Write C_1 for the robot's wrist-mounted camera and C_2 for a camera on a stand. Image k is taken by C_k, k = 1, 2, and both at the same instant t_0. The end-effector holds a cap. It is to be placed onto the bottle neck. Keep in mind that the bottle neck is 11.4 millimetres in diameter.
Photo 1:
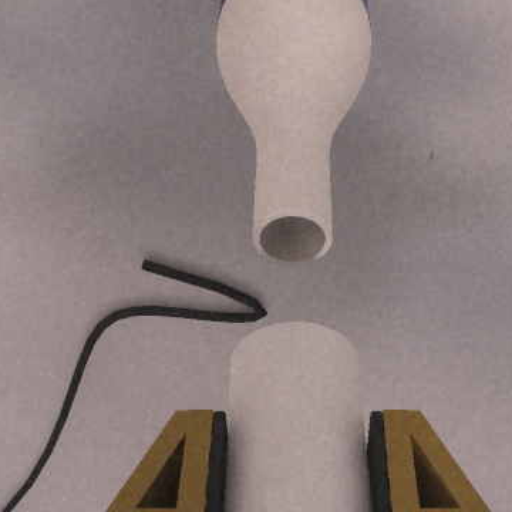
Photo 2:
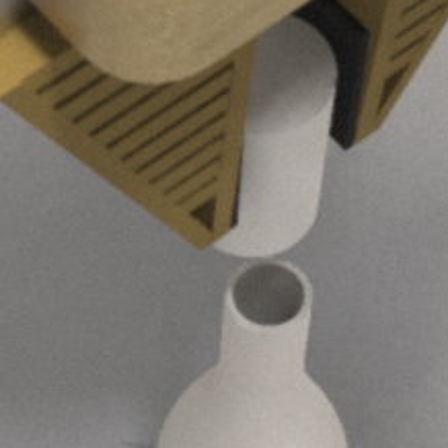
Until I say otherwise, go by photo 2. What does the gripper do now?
Tilt the cap's rear end 2 degrees away from the camera, pivoting on its leading end. Move the cap 3 mm right and 3 mm towards the camera. Then slide it straight on.

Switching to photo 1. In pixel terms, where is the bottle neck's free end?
(292, 239)

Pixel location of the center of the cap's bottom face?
(294, 361)

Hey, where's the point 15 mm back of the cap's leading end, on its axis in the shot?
(297, 469)

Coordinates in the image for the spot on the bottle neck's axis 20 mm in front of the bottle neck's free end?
(291, 359)

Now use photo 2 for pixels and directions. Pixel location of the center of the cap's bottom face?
(251, 200)

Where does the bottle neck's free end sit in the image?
(268, 294)

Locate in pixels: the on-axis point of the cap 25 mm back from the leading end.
(262, 85)

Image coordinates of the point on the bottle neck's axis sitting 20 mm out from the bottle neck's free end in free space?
(277, 210)

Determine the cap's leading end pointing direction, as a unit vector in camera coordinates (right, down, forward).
[0.04, 0.41, 0.91]

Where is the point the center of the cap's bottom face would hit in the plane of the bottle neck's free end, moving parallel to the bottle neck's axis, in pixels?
(245, 273)

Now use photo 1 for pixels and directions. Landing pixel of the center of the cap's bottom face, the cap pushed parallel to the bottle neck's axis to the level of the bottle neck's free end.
(294, 260)
